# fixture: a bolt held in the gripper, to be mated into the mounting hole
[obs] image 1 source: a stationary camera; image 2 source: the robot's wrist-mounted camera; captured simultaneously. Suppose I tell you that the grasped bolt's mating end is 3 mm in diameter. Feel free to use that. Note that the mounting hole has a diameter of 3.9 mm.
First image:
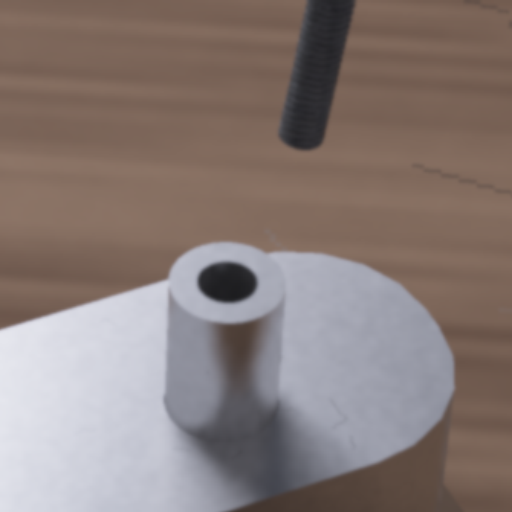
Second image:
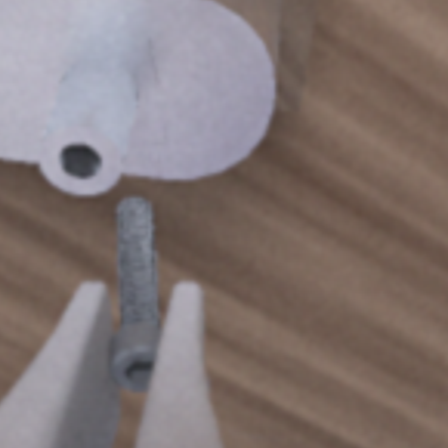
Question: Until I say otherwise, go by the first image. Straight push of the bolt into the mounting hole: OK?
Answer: No. Swing the bolt's rear end 7° to the left and 5° nearer to the camera, pivoting on its tip. Shift the bolt 4.0 mm to the left and 4.6 mm nearer to the camera. Then slide it straight in.

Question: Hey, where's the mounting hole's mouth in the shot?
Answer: [227, 282]

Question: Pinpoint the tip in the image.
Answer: [300, 137]

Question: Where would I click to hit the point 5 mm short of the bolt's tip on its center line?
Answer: [315, 73]

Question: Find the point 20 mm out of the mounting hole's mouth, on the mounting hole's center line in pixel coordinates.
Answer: [240, 38]

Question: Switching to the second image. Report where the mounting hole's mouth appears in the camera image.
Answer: [80, 161]

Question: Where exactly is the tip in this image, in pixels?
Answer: [134, 210]

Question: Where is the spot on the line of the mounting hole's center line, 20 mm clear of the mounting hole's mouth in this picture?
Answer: [38, 319]

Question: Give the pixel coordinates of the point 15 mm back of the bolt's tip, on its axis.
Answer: [141, 340]

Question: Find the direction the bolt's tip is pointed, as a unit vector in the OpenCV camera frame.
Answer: [-0.17, -0.59, 0.79]

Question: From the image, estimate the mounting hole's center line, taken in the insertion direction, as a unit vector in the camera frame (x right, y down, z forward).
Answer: [-0.01, -0.60, 0.80]

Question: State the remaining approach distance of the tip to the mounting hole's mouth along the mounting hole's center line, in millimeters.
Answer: 8.4 mm

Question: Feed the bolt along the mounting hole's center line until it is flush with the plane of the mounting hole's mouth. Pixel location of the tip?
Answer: [147, 149]

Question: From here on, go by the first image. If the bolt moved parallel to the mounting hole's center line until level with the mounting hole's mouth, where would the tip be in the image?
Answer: [293, 236]
